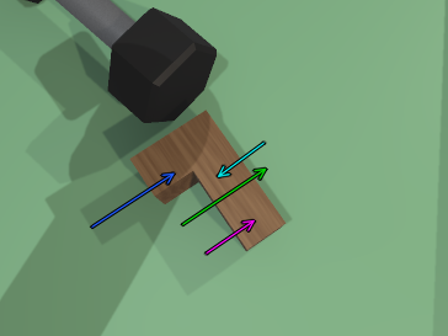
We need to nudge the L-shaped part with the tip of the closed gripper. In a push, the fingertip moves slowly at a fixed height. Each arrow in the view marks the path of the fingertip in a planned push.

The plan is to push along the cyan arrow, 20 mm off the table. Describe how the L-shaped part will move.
It slides along with almost no turn.
